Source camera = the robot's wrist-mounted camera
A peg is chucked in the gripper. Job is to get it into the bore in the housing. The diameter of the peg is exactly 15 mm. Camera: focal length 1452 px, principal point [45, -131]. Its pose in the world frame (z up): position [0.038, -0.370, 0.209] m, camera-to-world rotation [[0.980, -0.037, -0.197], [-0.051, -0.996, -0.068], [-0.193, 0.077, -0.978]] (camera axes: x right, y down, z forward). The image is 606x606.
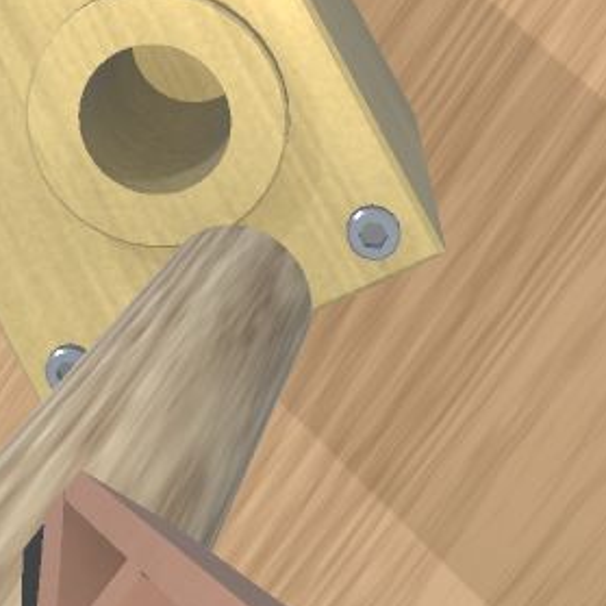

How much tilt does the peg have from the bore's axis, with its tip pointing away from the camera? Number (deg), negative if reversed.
2.5
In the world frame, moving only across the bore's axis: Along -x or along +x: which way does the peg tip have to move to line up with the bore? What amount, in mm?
-x, 8 mm
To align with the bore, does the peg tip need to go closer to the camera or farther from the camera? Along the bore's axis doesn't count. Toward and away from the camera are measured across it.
closer
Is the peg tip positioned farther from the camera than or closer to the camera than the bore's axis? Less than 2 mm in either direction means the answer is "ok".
farther
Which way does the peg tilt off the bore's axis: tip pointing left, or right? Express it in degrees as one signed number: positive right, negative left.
7.5
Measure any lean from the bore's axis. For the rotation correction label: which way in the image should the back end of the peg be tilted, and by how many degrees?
Right, 7.5°
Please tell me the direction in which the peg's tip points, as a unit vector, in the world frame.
[0.11, -0.08, -0.99]
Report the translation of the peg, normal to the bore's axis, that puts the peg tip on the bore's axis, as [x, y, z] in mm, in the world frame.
[-8.0, 16.8, 0.0]
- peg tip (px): [235, 300]
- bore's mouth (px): [154, 119]
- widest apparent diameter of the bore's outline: 155 px
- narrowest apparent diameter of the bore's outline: 147 px
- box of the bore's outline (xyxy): [79, 44, 230, 194]
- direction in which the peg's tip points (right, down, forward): [0.30, 0.00, 0.95]
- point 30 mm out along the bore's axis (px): [110, 208]
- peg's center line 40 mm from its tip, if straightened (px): [199, 503]
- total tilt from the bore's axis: 8.0 deg
